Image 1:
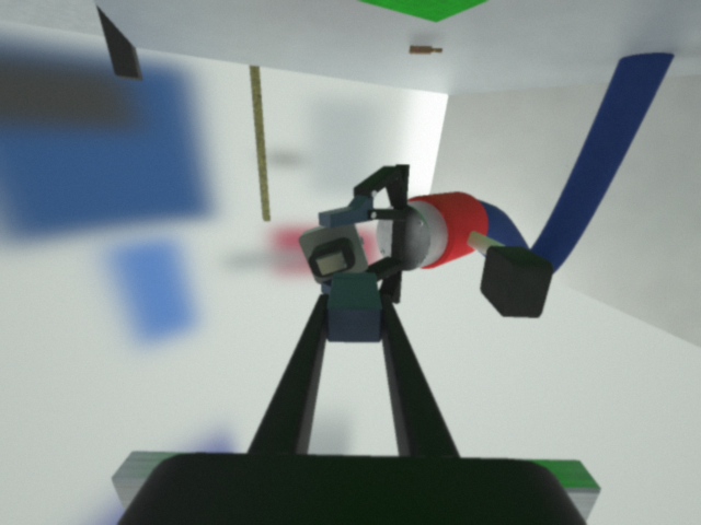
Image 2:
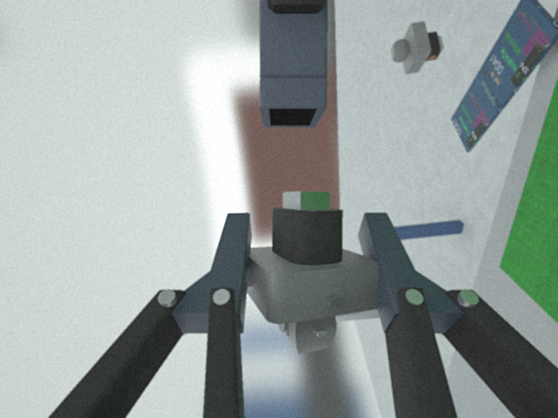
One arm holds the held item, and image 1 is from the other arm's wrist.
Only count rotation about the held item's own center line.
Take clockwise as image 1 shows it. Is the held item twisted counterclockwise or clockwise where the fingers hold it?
counterclockwise
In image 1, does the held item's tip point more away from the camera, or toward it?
toward
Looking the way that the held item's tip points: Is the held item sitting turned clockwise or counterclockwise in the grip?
clockwise
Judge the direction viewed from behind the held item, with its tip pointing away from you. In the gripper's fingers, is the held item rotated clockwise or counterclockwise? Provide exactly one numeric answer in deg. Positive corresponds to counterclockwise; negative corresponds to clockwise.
-19
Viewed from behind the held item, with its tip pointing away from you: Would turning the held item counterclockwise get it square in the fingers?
yes
